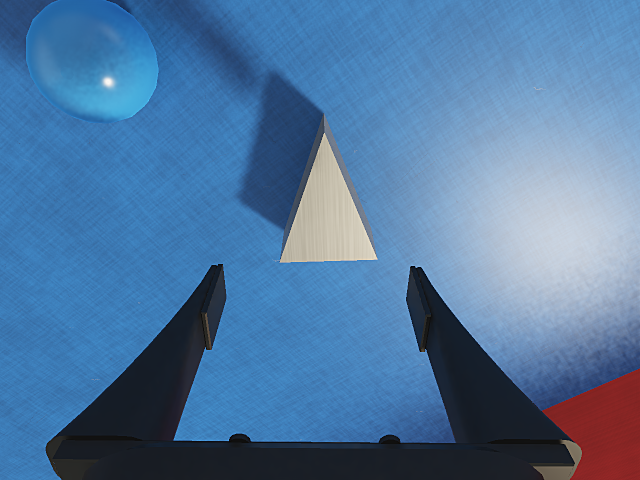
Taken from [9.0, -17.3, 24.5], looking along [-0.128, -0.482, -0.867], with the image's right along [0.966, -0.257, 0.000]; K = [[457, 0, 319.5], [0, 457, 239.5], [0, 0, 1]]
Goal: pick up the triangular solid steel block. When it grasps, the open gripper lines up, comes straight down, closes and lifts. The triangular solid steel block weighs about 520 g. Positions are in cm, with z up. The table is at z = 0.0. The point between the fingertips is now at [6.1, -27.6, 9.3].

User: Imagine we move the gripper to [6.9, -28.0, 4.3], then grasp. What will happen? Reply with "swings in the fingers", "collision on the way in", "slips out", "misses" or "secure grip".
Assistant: misses

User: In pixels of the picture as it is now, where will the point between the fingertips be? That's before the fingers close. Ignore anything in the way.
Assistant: [335, 227]

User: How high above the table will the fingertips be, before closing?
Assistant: 4.3 cm

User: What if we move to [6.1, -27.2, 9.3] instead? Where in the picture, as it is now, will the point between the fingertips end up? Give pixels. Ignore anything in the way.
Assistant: [313, 274]

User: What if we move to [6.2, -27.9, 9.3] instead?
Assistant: [322, 288]

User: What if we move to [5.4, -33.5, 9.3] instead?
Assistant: [335, 384]

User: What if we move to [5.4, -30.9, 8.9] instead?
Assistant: [321, 338]

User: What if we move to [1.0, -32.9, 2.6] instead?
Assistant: [258, 306]

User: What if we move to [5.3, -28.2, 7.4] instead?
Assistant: [303, 273]

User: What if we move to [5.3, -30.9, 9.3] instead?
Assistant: [319, 344]

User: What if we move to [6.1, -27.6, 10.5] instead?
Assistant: [316, 300]
